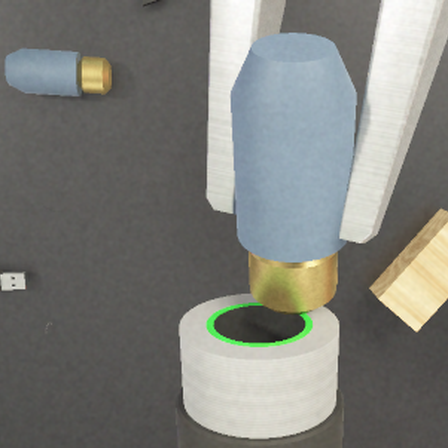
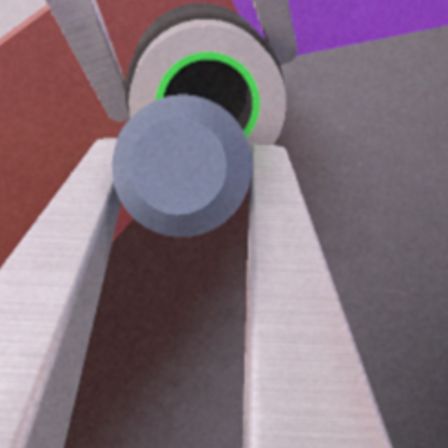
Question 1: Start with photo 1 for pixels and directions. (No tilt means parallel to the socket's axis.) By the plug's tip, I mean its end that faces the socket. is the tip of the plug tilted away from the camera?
yes

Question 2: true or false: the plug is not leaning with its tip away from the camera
false

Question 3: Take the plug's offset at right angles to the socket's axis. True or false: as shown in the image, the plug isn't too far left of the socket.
True

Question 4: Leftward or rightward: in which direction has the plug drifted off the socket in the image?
Rightward

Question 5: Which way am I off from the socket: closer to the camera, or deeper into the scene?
Deeper into the scene.

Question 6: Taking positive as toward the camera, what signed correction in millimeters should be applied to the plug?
+9 mm

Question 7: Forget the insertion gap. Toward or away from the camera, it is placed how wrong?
Too far away from the camera
